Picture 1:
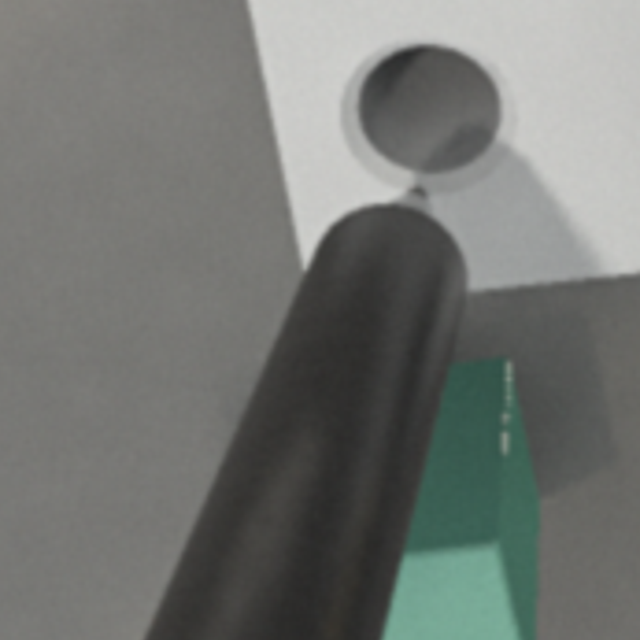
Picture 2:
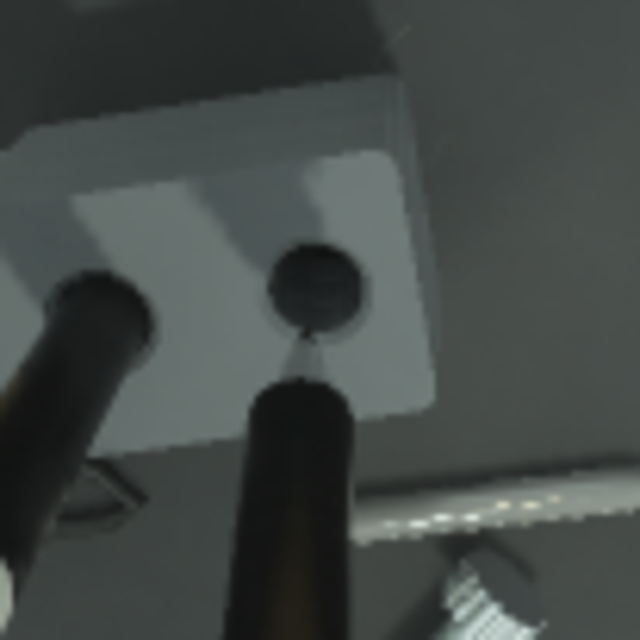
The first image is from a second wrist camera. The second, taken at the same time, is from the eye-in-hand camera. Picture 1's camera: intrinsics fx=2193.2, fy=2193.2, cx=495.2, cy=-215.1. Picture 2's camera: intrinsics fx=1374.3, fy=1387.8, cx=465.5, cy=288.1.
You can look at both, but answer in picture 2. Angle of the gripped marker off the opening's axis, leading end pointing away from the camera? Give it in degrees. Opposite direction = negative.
-8.9
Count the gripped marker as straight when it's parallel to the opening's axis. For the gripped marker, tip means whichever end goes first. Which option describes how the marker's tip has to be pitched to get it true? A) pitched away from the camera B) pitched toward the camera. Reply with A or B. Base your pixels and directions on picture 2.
A
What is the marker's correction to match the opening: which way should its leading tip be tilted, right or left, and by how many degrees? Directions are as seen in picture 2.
Right, 5.0 degrees
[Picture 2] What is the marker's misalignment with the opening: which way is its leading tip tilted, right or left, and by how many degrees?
Left, 5.0 degrees
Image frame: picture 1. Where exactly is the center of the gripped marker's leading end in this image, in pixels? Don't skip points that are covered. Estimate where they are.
[418, 193]
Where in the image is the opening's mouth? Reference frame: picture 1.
[428, 117]
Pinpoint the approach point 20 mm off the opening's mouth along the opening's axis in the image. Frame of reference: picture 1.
[416, 205]
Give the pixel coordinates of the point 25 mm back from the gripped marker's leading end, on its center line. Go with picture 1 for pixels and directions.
[387, 282]
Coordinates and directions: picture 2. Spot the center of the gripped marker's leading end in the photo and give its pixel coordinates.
[306, 331]
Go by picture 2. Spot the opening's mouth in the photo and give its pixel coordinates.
[315, 292]
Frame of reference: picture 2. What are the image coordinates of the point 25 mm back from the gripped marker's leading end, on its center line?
[300, 424]
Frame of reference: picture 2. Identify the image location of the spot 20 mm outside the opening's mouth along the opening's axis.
[304, 339]
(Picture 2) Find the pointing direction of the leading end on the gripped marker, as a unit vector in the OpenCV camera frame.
[-0.06, -0.53, 0.85]
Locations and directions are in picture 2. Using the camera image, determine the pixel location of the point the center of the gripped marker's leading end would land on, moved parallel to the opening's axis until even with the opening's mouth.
[315, 291]
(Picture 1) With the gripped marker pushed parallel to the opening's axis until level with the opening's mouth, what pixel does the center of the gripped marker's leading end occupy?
[428, 118]
